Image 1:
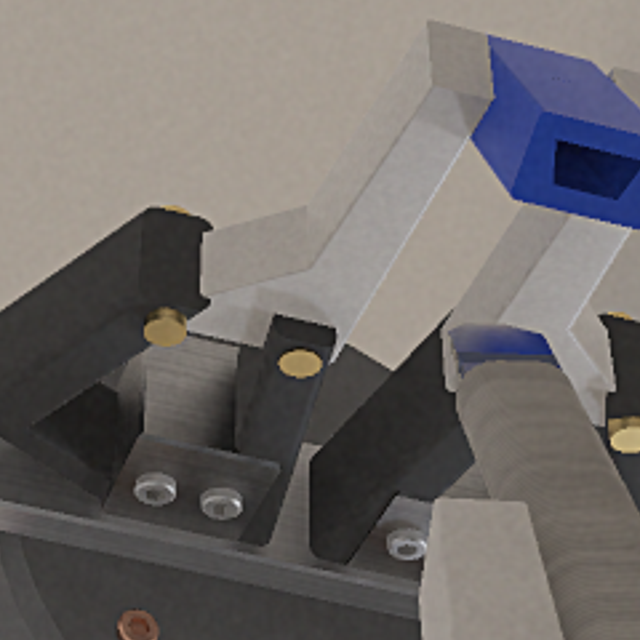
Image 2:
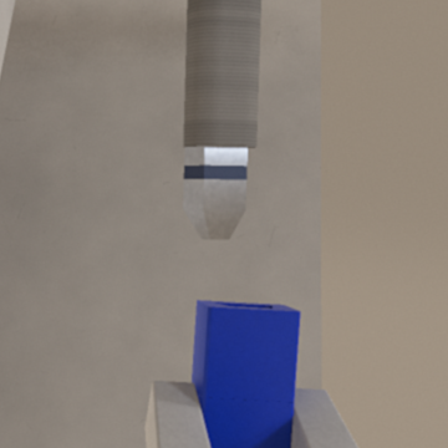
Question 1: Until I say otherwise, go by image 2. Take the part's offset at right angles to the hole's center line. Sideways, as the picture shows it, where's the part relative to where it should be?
Too far left
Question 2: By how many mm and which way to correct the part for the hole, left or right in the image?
4 mm right
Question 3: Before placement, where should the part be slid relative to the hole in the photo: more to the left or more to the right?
It should be slid more to the right.
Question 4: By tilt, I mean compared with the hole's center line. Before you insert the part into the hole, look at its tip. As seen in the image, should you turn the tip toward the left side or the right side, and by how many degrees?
The left side, 2 degrees
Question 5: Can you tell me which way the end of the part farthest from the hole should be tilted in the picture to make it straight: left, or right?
Right
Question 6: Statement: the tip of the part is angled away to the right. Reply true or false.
true
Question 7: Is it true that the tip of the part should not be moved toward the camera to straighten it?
No
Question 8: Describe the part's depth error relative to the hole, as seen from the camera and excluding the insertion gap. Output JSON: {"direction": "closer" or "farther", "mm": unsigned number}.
{"direction": "closer", "mm": 15}
